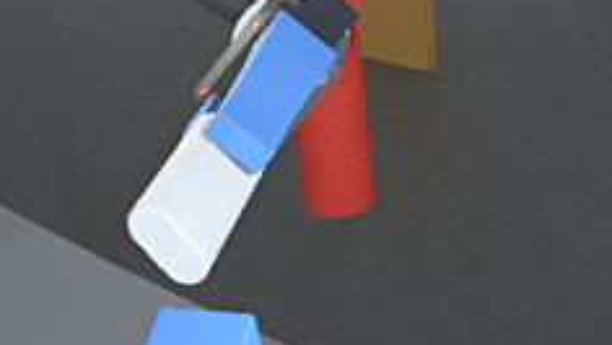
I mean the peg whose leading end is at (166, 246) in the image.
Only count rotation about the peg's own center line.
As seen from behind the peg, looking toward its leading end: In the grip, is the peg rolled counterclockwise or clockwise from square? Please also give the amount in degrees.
10.9 degrees counterclockwise
